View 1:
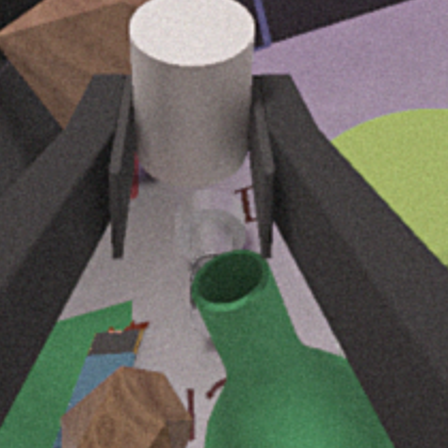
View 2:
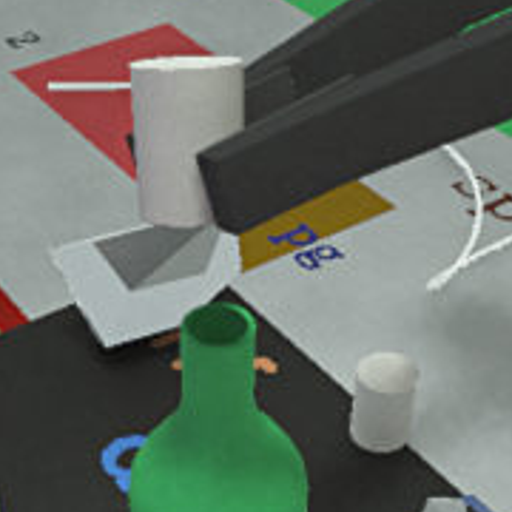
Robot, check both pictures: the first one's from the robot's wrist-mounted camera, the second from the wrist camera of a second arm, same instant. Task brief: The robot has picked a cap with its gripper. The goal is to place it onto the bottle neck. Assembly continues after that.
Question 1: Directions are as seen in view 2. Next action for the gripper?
Tilt the cap's back end 21 degrees towards the camera, pivoting on its lower end. Move the cap 4 mm right and 1 mm away from the camera. Then slide it straight on.
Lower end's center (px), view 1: (191, 147)
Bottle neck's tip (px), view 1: (229, 278)
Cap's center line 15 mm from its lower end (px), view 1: (191, 76)
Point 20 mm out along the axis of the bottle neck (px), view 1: (191, 188)
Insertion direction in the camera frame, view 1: [0.33, 0.84, 0.42]
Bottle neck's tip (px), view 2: (217, 325)
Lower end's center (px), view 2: (192, 214)
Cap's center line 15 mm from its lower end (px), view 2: (188, 124)
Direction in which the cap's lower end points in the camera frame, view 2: [0.04, 0.90, 0.44]
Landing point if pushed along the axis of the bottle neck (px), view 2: (194, 327)
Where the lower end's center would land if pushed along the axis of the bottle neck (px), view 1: (238, 259)
